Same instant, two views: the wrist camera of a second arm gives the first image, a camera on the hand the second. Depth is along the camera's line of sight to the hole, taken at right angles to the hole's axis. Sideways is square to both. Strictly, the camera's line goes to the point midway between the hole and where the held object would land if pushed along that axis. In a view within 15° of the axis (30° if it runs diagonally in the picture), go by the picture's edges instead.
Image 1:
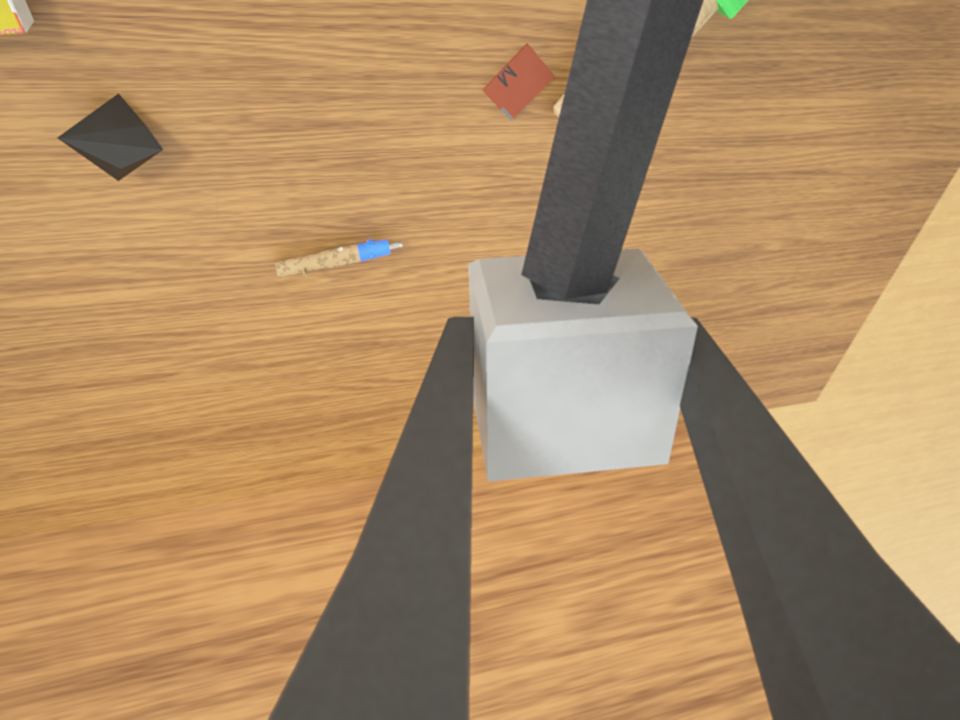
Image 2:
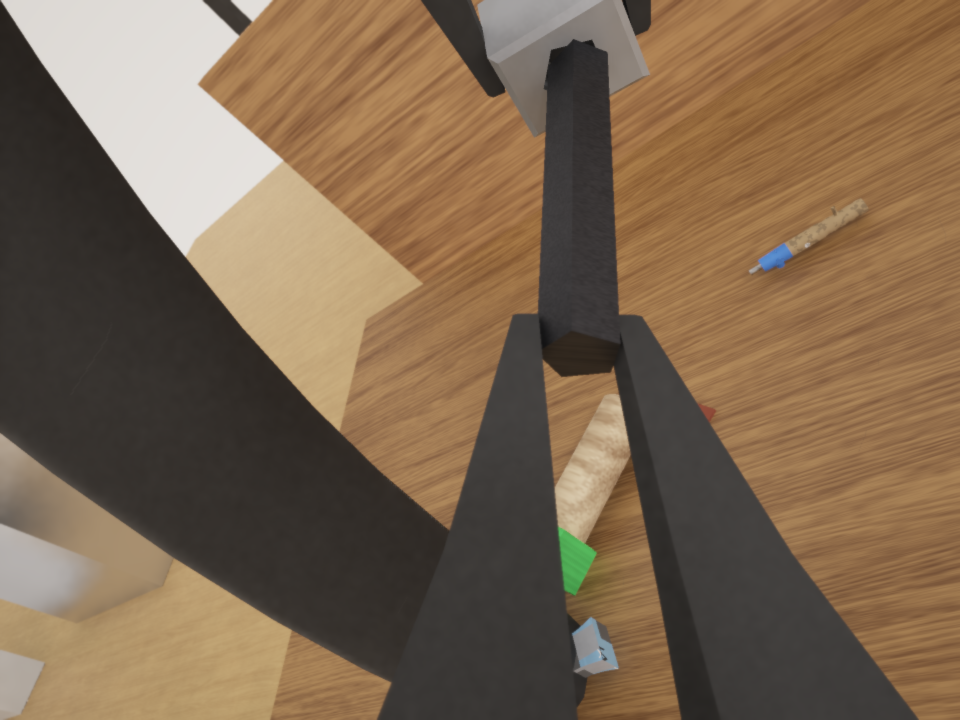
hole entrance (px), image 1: [571, 281]
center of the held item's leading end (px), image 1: [564, 277]
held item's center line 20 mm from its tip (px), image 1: [592, 178]
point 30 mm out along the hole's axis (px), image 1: [583, 127]
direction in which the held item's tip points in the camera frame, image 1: [-0.18, 0.81, 0.55]
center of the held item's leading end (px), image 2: [579, 67]
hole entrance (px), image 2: [574, 71]
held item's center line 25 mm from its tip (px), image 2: [579, 122]
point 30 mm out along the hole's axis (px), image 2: [594, 128]
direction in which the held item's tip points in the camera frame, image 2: [0.08, -0.83, 0.55]
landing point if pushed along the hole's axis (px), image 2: [578, 64]
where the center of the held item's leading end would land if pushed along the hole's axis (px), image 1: [563, 285]
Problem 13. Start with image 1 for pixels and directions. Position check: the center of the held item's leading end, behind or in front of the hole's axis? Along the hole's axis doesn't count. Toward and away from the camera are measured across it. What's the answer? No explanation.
in front
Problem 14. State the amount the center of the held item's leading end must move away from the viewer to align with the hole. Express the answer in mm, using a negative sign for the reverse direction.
1.6
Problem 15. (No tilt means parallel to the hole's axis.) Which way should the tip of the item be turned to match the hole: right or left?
Right
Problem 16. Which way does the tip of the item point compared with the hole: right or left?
Left
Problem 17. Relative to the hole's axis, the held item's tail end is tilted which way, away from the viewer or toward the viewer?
away
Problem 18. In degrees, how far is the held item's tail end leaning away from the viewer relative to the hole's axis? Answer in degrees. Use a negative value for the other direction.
3
